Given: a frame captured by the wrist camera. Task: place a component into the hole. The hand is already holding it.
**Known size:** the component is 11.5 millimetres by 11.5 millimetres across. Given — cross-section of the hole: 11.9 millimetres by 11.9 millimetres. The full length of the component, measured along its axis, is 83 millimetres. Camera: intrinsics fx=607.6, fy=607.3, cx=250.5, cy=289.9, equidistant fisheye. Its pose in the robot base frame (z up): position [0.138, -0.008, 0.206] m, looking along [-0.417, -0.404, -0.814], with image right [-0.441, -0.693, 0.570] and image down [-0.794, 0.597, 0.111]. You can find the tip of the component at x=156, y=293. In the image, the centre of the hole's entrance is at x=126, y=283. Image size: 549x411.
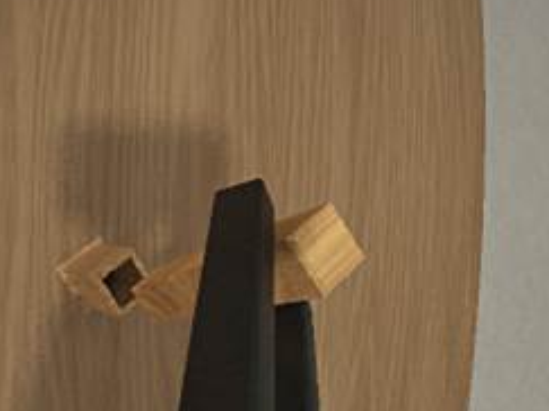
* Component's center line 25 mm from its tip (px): x=190, y=284
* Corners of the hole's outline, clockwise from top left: x=101, y=279, x=131, y=257, x=150, y=287, x=121, y=310
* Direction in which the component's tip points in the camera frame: [-0.48, 0.09, 0.87]
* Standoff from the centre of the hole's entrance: 20 mm
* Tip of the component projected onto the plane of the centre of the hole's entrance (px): x=129, y=286
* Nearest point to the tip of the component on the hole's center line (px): x=153, y=290

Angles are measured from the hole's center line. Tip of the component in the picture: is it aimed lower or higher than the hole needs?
lower

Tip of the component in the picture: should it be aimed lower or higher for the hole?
higher

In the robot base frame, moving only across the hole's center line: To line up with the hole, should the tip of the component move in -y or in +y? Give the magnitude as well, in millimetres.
0 mm

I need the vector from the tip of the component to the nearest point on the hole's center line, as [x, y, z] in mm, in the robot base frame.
[1.3, 0.3, 0.0]

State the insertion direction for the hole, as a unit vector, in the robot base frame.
[0.00, 0.00, -1.00]

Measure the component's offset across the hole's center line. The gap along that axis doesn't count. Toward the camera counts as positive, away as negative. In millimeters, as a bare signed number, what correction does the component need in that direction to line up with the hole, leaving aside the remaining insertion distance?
1

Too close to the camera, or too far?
Too far.

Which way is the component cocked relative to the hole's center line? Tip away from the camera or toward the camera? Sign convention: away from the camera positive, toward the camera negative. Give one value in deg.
9

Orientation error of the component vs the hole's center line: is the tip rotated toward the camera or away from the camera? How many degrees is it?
9 degrees away

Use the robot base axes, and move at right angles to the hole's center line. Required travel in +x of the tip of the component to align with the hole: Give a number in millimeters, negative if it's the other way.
1

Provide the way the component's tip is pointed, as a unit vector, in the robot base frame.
[-0.23, 0.04, -0.97]
